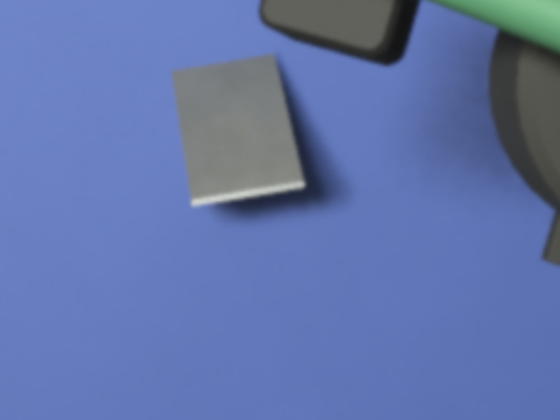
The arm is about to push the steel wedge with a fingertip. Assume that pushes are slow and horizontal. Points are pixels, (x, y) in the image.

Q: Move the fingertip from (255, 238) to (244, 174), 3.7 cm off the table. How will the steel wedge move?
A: It slides along with almost no turn.
